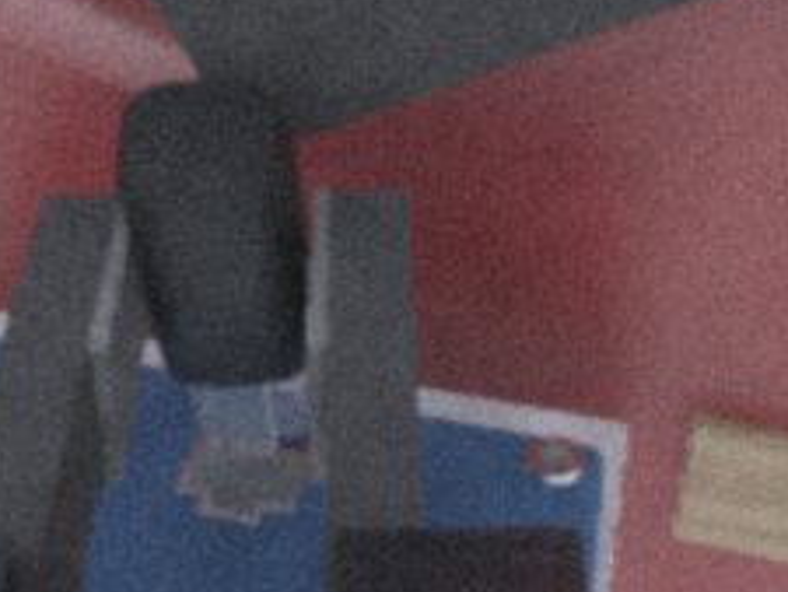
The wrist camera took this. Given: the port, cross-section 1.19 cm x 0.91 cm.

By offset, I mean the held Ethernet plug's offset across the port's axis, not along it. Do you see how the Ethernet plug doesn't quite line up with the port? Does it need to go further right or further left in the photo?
It needs to go further left.
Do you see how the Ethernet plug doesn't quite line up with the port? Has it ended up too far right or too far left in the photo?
It's ended up too far right.
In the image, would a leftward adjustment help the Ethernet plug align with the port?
Yes
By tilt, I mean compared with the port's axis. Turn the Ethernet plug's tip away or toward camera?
toward
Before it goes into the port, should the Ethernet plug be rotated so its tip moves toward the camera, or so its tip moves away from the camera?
It should be rotated so its tip moves toward the camera.
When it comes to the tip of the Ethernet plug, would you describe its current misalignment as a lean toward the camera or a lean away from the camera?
Away
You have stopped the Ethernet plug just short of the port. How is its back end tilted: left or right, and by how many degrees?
Left, 4.6°
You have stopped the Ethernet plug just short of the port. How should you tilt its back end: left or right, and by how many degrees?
Right, 4.6°
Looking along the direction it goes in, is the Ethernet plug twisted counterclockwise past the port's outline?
Yes.
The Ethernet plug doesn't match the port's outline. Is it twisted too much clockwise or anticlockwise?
anticlockwise
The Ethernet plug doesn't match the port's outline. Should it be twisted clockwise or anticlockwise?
clockwise
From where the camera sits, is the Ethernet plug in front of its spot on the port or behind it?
behind
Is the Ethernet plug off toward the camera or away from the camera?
away from the camera
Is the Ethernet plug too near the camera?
No
